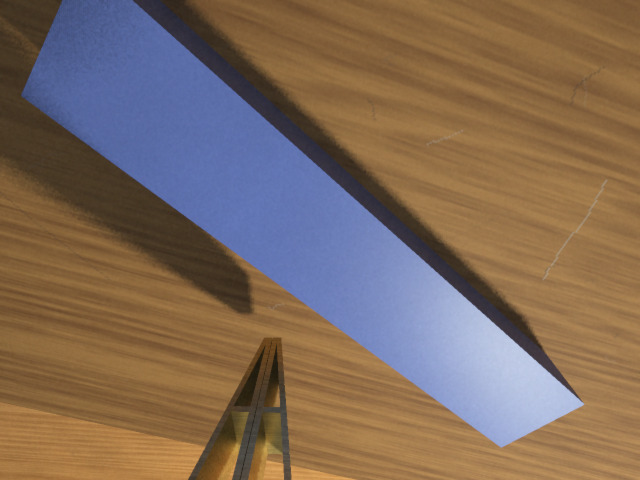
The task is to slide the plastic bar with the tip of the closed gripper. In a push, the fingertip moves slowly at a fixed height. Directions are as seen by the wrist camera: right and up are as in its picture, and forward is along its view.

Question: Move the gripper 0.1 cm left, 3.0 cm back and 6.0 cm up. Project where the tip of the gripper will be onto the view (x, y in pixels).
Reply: (254, 159)

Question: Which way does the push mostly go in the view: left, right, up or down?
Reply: up

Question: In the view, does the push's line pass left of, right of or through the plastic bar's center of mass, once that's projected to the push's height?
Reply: Left of it

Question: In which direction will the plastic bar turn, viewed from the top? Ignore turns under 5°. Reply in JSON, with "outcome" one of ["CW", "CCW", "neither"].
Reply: {"outcome": "CW"}
